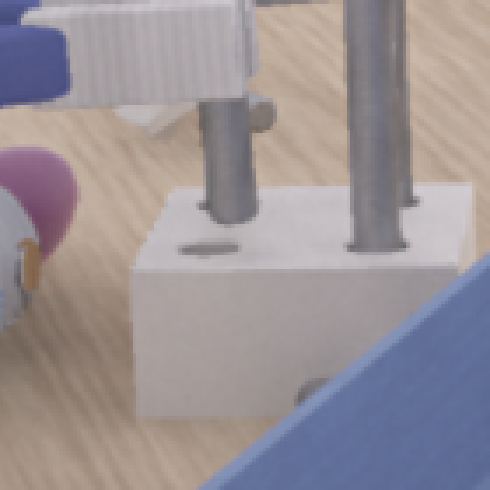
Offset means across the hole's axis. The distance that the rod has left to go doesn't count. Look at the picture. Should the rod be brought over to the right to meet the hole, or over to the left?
left
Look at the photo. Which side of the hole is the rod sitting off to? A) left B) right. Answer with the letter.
B
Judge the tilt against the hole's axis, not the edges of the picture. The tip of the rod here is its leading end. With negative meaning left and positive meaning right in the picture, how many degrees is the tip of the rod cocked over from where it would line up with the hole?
3°
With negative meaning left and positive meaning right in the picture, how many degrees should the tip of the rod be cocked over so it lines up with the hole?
-3°
